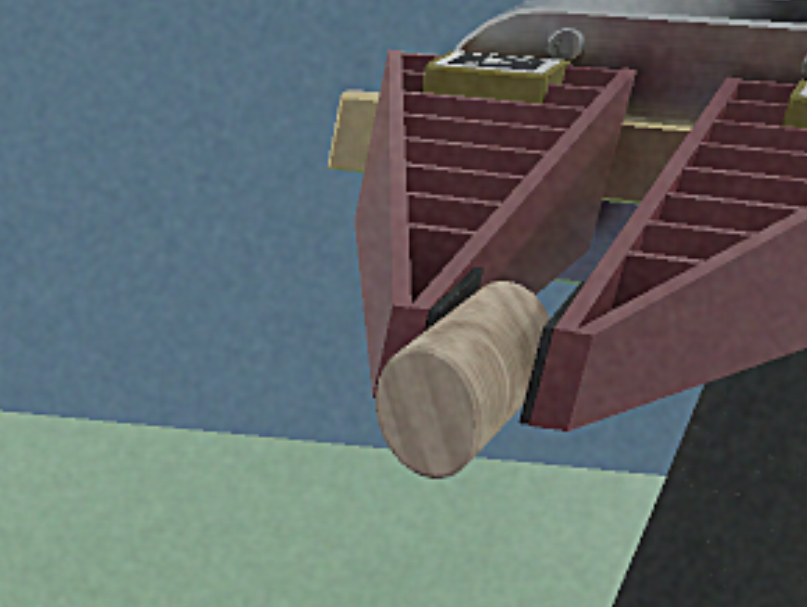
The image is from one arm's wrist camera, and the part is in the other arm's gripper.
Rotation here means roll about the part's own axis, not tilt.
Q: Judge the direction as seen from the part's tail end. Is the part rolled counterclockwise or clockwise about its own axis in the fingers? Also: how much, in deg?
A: clockwise, 27°
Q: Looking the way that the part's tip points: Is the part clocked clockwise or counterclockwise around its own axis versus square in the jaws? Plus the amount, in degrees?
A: clockwise, 27°
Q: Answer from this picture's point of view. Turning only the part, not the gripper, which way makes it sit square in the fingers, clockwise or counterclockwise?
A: clockwise
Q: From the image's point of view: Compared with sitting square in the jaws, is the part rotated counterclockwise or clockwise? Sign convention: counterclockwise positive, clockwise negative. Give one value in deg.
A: 27
